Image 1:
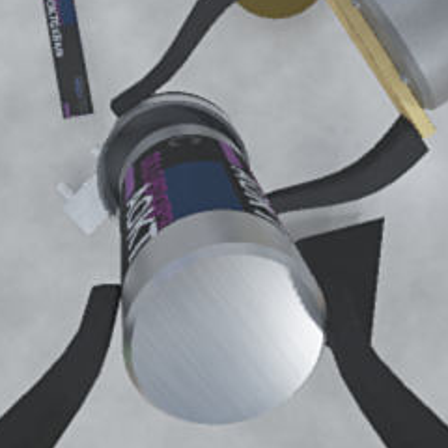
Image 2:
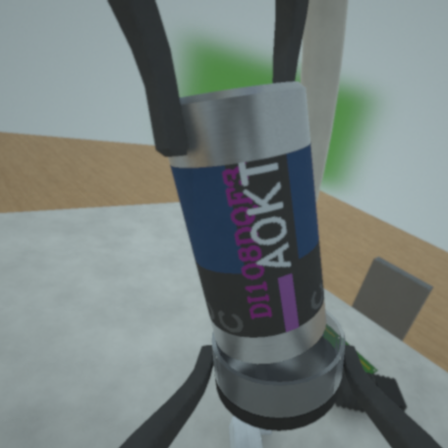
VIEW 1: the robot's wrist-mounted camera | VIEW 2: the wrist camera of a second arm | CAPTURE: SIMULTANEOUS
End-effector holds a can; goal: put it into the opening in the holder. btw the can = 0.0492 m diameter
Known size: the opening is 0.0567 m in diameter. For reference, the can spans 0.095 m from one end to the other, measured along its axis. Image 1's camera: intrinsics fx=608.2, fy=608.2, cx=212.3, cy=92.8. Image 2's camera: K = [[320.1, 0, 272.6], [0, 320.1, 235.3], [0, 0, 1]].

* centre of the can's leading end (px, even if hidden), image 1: (184, 184)
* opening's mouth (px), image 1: (174, 176)
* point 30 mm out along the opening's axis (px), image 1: (174, 200)
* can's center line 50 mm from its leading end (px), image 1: (202, 248)
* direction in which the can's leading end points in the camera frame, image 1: [-0.15, -0.24, 0.96]
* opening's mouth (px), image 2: (278, 332)
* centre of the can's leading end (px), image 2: (270, 324)
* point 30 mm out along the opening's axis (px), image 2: (278, 274)
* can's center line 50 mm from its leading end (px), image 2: (252, 220)
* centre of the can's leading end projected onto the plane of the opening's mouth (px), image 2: (270, 335)
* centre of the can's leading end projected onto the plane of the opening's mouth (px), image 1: (183, 179)

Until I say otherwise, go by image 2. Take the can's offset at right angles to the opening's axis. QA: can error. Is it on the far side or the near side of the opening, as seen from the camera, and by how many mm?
Near side, 2 mm

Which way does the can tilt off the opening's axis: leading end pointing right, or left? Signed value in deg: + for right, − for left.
7.8

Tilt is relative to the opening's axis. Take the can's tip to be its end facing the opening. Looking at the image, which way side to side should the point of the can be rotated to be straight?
Left

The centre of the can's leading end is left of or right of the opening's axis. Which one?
left

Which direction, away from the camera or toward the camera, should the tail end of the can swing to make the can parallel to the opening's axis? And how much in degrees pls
away, 0.6°
